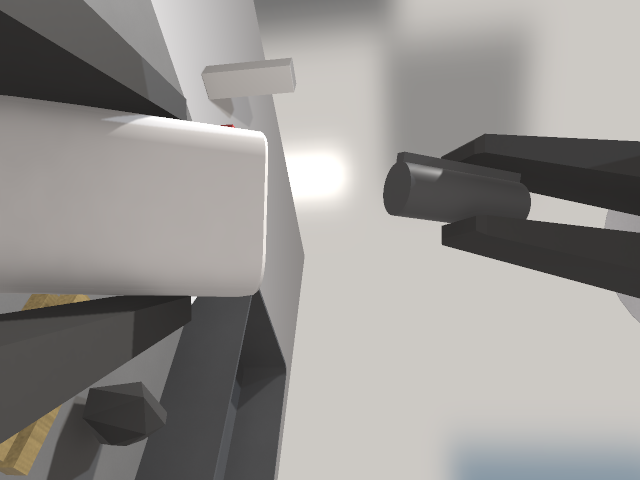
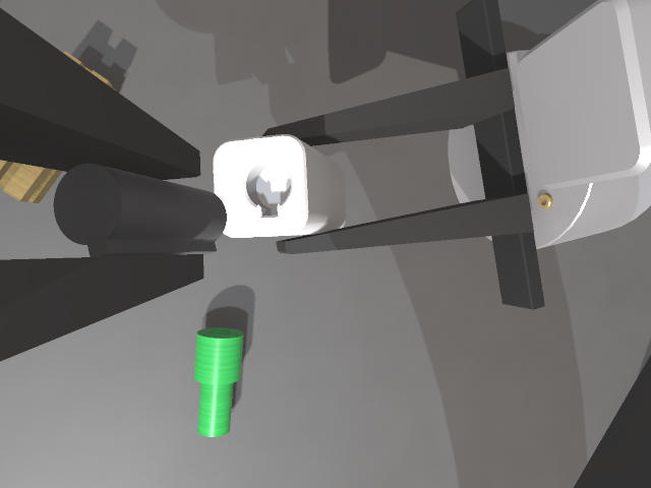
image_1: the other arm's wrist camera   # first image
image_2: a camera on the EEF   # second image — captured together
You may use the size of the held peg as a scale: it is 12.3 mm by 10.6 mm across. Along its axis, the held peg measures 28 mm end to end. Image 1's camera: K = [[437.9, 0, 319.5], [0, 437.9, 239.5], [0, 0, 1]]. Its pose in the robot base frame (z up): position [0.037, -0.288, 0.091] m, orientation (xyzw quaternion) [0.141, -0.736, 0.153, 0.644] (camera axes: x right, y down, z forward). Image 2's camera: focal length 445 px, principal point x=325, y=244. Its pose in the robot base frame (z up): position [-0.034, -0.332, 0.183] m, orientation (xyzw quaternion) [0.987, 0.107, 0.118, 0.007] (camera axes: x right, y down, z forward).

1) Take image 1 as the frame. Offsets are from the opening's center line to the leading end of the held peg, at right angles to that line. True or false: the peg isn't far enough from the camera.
False

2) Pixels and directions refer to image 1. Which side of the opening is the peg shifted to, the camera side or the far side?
The far side, 4.7 mm.

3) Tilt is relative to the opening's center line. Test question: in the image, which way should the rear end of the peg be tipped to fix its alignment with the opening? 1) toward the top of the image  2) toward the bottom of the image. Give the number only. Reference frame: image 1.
1

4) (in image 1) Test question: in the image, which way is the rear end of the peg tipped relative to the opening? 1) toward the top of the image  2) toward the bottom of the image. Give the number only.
2

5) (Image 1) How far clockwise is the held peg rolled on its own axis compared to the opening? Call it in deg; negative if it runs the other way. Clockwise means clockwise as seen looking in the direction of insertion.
-13.8

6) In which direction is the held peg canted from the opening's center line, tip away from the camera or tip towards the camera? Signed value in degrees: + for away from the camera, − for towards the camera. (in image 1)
0.5
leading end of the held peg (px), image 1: x=396, y=188
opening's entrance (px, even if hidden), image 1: x=252, y=220
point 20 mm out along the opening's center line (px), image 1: x=363, y=228
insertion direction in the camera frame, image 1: [-0.94, -0.06, -0.34]
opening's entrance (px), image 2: x=267, y=184
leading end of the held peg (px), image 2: x=201, y=218
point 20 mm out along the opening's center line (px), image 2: x=230, y=175
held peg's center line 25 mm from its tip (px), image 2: x=105, y=206
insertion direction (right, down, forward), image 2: [0.25, -0.03, 0.97]
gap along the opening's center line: 28.3 mm
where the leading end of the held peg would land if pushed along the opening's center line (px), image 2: x=259, y=220
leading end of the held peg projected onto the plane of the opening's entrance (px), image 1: x=251, y=171
